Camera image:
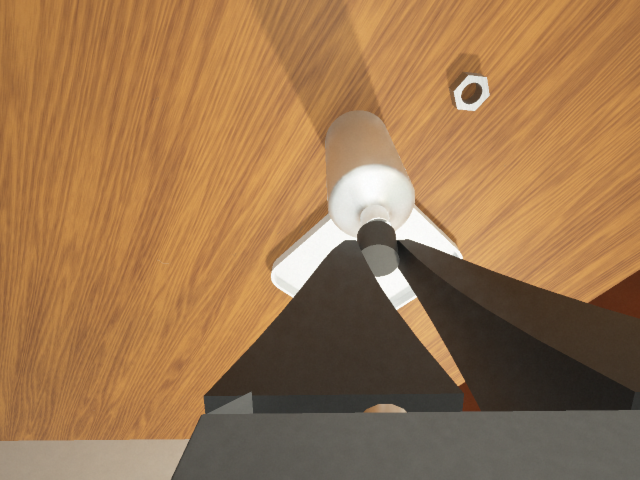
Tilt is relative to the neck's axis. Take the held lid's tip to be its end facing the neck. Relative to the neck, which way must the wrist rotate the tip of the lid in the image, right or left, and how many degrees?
Left, 5 degrees

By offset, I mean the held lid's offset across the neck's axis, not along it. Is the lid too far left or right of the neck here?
left
